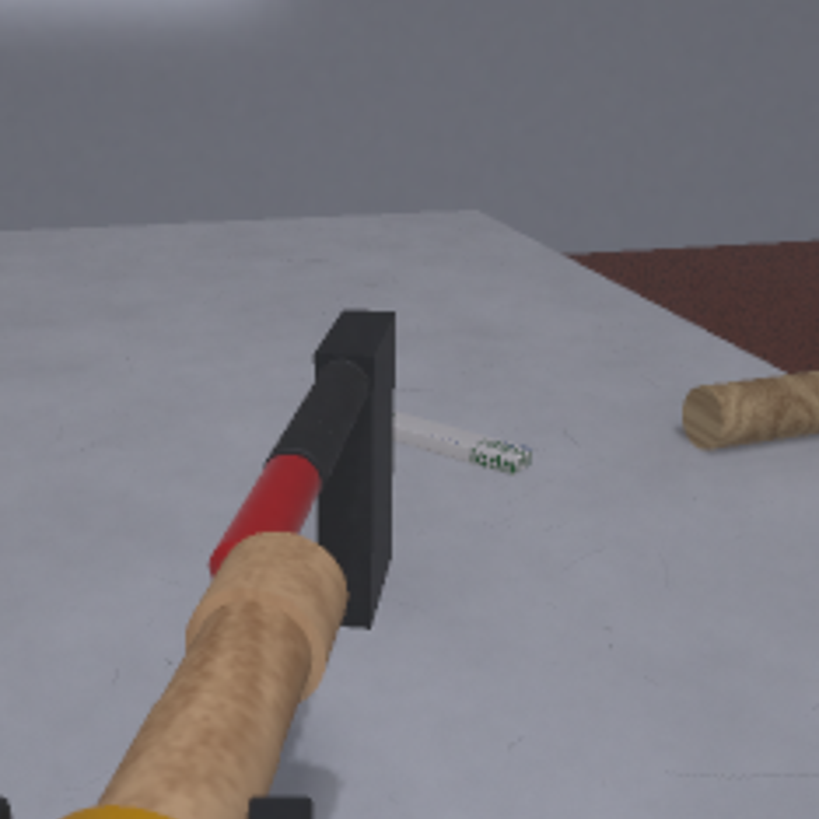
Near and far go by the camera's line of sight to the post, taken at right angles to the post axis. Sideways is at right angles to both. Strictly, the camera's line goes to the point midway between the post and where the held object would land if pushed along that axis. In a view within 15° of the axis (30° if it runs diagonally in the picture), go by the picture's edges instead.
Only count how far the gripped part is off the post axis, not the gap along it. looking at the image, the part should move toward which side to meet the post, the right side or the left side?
the left side
